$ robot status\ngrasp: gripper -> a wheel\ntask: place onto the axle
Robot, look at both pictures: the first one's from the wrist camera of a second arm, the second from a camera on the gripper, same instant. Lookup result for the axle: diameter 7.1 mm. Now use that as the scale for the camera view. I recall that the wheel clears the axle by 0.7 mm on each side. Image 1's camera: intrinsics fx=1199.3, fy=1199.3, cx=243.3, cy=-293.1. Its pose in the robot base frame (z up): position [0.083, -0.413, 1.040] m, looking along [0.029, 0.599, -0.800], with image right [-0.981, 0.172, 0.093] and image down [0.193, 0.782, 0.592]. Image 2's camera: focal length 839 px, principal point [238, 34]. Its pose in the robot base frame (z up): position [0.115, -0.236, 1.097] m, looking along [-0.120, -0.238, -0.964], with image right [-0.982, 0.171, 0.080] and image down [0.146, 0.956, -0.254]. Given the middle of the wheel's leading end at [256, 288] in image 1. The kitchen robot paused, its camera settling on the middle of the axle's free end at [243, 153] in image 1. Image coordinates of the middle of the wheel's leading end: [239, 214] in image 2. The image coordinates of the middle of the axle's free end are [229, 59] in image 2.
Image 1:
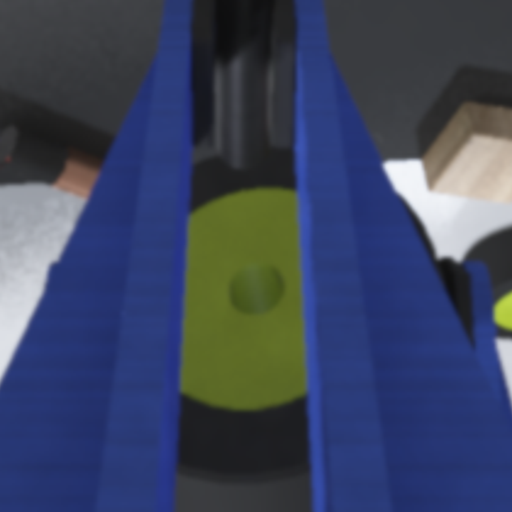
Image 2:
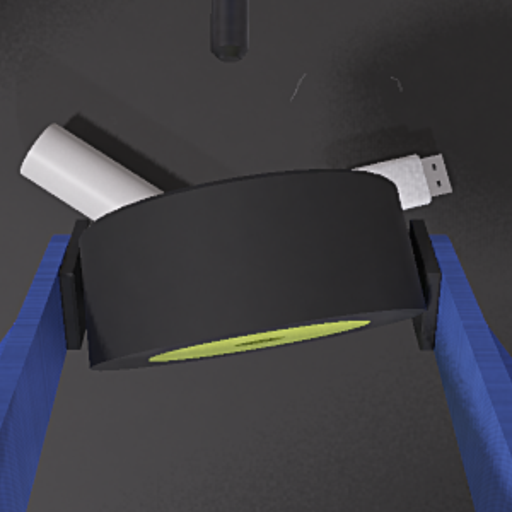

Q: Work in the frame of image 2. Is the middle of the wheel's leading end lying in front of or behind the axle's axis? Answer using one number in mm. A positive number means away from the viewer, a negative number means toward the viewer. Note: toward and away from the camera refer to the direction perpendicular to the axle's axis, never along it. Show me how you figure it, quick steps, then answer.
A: Image 2: leading end at [239, 214], axle at [229, 59]
Image 1: leading end at [256, 288], axle at [243, 153]
Let g be the gap along the axis, d the offset away from image 2's camera, and s the offset to the right in image 2
s ≈ 1.8 mm
In image 2 it looks 26.6 mm out along the axis: 0.96 g + 0.28 d = 26.6
In image 1 it looks 18.5 mm out along the axis: 0.59 g - 0.8 d - 0.01 s = 18.5
Solving: g = 28.4 mm, d = -2.2 mm
Answer: -2.2
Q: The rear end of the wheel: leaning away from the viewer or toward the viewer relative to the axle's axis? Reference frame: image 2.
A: toward
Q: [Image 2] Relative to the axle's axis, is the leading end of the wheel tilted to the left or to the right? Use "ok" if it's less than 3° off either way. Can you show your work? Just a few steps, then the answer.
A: Leading end at [239, 214]
20 mm back along its center line: [259, 336]
If it were straight, that would be at [239, 338]
The difference has a component of 19.5 px to the right
At about 6.13 px/mm, that's 19.5 / 6.13 = 3.2 mm
Its rear end leans asin(3.2 / 20) = 9° that way, so its leading end points to the left
Answer: left
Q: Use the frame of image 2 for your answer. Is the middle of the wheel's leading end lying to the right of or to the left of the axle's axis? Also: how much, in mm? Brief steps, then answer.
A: Leading end at [239, 214], axle at [229, 59]
Gap along the axis ≈ 28.3 mm
Pushed straight on, it lands at [239, 56]
Its miss has a component of 9.8 px to the right
Scale that way ≈ 5.46 px/mm
Offset = 9.8 / 5.46 = 1.8 mm
Answer: right, 1.8 mm
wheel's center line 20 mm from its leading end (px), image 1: [276, 373]
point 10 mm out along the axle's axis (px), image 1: [243, 199]
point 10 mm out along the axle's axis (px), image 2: [229, 112]
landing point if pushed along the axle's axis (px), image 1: [257, 167]
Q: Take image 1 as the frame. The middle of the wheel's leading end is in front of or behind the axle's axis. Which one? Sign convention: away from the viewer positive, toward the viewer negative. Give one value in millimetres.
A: -2.1
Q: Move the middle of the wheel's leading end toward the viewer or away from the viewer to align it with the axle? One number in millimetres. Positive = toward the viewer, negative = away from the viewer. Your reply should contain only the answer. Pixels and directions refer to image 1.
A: -2.1
